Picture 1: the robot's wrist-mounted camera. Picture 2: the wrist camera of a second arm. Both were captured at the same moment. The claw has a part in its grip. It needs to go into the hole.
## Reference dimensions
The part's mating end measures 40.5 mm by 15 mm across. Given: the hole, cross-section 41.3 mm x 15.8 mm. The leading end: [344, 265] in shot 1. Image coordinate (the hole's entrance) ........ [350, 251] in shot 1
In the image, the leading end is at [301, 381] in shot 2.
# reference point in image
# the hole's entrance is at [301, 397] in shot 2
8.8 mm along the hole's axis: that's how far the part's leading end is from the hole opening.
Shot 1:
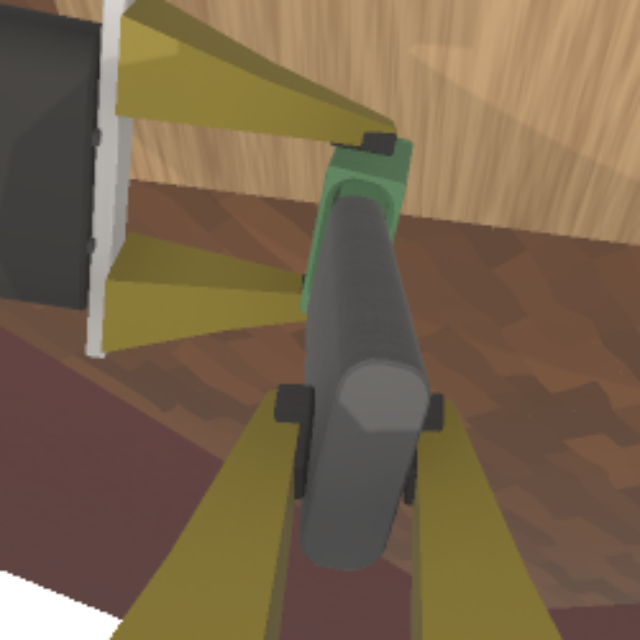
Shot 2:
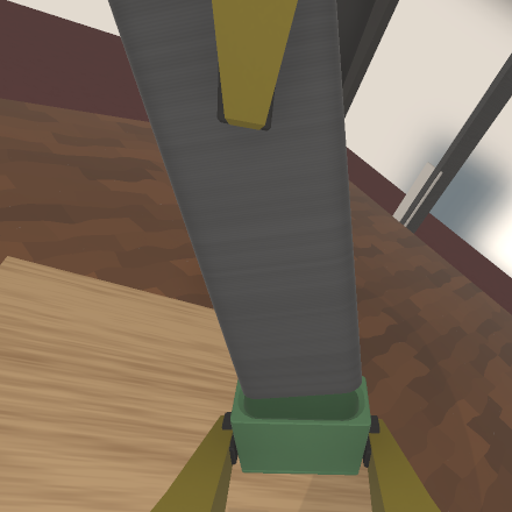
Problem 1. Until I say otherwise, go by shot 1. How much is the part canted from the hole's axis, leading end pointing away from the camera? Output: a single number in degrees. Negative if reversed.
10
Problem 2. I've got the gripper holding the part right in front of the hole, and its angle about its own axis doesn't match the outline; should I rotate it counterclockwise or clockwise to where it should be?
Rotate it 2° counterclockwise.
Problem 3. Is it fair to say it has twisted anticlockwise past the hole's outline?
No
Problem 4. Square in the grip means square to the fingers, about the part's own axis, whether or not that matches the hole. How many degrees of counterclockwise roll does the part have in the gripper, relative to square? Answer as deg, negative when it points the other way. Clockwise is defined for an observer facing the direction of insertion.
-11
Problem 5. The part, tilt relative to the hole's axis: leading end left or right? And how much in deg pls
Left, 7 deg
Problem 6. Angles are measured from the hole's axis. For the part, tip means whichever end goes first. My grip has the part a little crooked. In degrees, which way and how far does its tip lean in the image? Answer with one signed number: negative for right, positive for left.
7°
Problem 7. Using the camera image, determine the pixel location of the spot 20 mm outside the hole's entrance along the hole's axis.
[340, 285]
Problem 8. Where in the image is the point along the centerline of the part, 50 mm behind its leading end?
[351, 344]
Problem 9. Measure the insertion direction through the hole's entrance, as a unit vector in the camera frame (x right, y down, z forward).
[0.10, -0.46, 0.88]
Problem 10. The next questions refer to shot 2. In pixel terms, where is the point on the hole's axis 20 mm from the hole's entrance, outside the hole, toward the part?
[302, 358]
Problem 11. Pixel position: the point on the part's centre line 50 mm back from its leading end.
[272, 238]
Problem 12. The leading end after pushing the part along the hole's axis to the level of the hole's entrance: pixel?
[301, 398]
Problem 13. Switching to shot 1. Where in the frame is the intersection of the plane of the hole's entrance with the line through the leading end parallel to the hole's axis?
[348, 251]
